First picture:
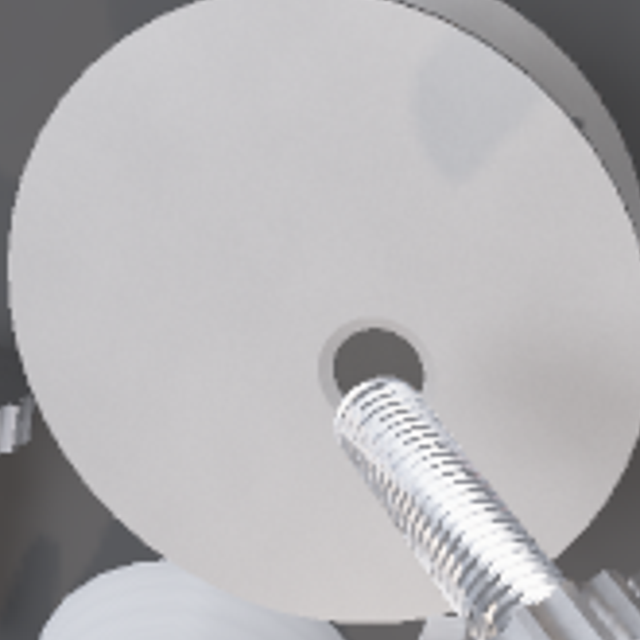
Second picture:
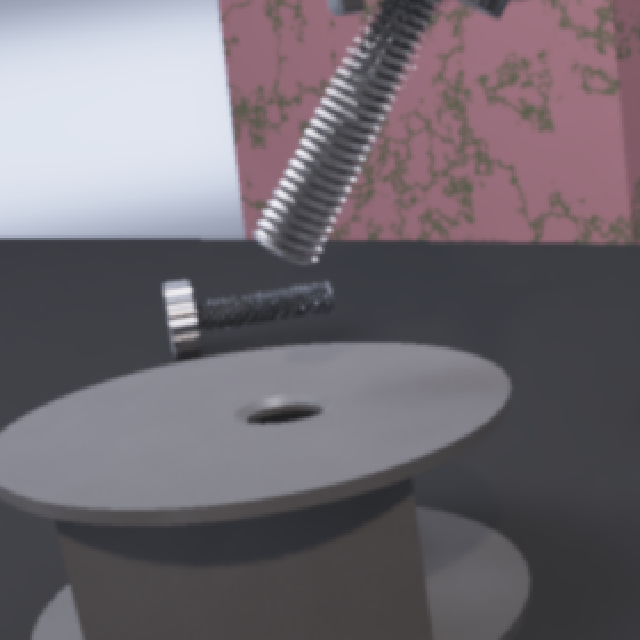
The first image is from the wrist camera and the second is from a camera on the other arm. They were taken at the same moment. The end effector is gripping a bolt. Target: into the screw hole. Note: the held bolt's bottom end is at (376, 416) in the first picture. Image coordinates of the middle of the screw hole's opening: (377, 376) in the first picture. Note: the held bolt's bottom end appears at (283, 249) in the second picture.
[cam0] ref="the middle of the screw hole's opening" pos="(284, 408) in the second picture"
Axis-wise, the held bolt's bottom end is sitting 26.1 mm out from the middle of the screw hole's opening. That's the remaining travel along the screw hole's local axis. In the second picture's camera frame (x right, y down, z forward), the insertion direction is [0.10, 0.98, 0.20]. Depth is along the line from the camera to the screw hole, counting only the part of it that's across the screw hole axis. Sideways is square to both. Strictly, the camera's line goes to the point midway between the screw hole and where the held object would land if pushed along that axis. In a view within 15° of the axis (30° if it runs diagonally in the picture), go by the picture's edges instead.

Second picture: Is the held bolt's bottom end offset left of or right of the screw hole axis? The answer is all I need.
Right
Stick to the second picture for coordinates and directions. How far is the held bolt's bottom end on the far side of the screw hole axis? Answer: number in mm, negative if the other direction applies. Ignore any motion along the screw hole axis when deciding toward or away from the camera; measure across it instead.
5.7
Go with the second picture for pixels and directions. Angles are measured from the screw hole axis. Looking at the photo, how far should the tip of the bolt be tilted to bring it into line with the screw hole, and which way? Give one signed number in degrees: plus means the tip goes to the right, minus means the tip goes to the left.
33°
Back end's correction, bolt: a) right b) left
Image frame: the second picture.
b
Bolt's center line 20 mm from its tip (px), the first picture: (443, 507)
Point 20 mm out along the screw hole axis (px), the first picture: (353, 432)
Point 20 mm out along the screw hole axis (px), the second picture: (267, 293)
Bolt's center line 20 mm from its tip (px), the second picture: (335, 145)
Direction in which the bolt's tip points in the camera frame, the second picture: [-0.47, 0.87, 0.17]
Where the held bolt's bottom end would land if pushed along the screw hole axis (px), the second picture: (303, 397)
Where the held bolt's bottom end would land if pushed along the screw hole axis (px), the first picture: (406, 343)
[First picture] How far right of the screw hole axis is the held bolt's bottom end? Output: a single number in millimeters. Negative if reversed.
1.9
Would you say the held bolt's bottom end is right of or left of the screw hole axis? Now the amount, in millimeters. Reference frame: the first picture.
1.9 mm right
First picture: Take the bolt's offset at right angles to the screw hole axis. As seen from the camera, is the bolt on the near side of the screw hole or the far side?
near
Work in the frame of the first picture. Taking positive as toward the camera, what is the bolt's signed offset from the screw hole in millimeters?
+6.4 mm
